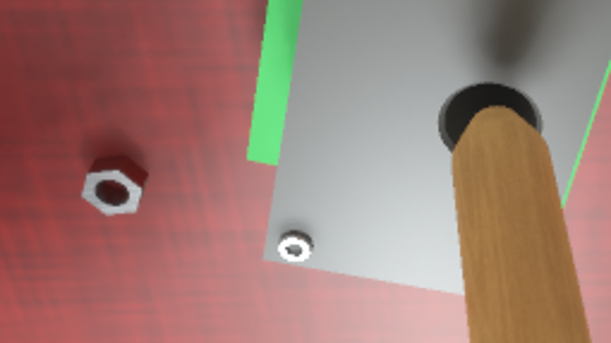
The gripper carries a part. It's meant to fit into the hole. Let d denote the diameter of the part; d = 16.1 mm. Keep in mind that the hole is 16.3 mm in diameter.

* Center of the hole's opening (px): (490, 125)
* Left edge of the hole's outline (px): (443, 122)
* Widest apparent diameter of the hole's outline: 93 px
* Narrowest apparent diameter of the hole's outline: 76 px
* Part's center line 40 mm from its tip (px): (521, 286)
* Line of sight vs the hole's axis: 35 degrees
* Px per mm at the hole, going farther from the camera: 4.7
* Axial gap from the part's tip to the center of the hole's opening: 7.5 mm
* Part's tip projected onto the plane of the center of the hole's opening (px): (496, 103)

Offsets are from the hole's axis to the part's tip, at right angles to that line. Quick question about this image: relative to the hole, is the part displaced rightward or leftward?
It's displaced rightward.

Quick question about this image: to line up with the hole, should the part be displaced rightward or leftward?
It should be displaced leftward.

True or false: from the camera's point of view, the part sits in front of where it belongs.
True

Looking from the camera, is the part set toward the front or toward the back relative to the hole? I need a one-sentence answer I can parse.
It is set toward the front.
